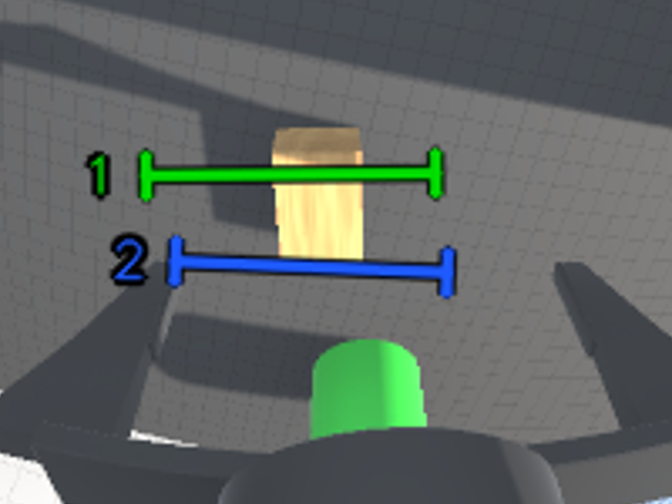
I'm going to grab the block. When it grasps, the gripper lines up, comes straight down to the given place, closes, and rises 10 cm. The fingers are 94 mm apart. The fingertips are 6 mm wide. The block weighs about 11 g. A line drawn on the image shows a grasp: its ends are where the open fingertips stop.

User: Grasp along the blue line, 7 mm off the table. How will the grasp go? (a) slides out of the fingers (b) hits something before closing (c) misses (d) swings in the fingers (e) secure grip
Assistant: c
